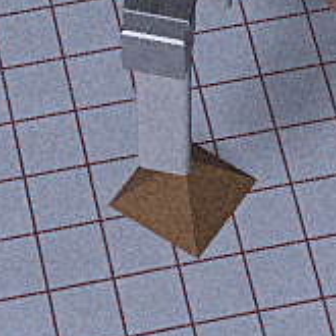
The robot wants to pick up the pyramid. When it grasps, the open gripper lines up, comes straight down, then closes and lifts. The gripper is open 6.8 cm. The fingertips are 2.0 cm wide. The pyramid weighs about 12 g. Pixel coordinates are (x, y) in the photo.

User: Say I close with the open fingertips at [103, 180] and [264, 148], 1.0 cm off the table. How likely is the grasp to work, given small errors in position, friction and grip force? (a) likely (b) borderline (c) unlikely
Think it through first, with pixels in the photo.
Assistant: Way in: clear.
The fingers overlap it by 1.7 cm from their tips.
They meet a corner or a slope.
That's too steep for friction to hold.
Answer: c
